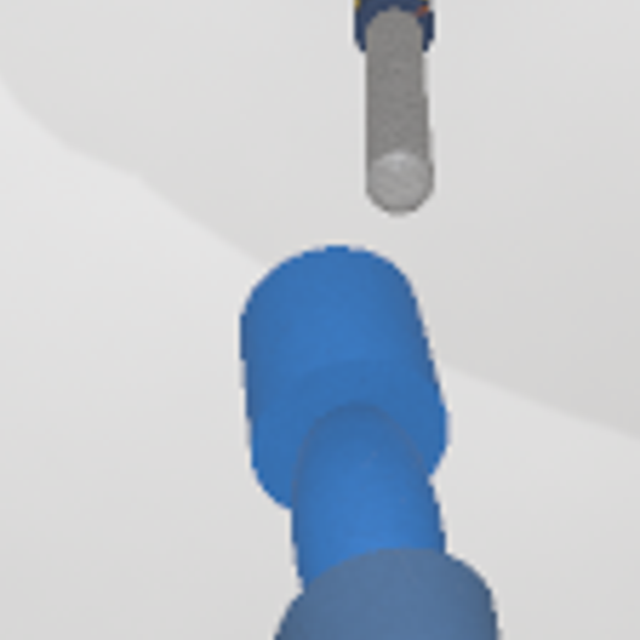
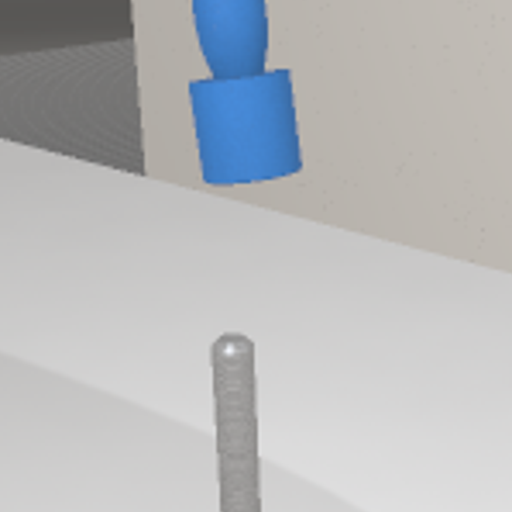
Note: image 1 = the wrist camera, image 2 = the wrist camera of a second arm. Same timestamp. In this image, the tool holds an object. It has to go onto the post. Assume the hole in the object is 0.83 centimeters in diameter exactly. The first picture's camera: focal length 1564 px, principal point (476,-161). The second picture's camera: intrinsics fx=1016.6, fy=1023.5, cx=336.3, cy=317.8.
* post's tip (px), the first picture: (399,189)
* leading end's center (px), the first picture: (329,320)
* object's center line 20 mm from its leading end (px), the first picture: (358,482)
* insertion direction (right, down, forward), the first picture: [-0.07, -0.28, 0.96]
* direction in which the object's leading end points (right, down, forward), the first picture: [-0.20, -0.35, 0.92]
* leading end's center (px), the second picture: (253,175)
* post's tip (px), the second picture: (232,338)
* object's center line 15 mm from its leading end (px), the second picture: (239,79)
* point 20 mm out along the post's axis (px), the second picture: (226,231)
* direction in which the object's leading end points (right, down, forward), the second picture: [0.12, 0.95, 0.28]
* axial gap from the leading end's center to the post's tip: 31.4 mm
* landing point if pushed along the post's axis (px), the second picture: (260,352)
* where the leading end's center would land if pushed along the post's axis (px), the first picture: (336,154)
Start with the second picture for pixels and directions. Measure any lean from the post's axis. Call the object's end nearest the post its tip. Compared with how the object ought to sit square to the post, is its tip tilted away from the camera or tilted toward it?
Toward it
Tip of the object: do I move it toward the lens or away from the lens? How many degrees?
Away from the lens, 7°
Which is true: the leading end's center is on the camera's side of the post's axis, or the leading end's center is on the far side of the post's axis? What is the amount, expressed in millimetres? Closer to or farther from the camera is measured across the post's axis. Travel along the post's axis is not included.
6.7 mm to the camera's side
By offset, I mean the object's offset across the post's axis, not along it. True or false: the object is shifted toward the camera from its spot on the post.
True
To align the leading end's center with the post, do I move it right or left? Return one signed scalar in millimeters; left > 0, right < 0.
4.8
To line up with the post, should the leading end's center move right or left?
left
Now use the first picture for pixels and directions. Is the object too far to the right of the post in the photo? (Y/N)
N
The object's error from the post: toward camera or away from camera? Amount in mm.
Toward camera, 4.4 mm.
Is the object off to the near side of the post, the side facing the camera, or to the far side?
near
